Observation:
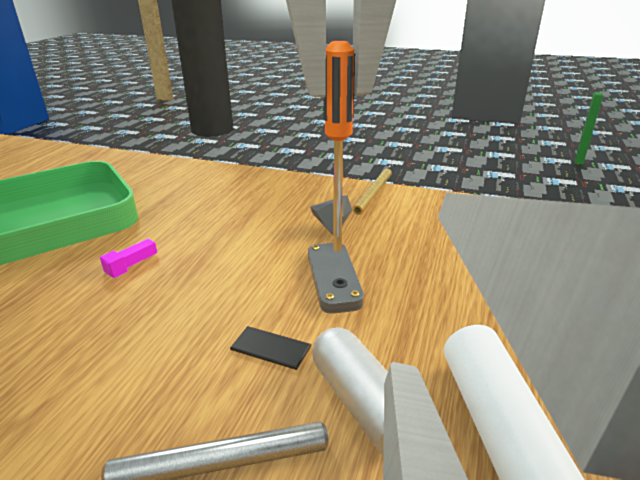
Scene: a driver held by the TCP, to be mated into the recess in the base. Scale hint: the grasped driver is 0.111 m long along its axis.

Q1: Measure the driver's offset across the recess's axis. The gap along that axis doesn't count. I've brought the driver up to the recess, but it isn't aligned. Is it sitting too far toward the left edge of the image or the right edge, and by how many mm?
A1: The left edge, 1.7 mm
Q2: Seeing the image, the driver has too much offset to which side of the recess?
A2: The left
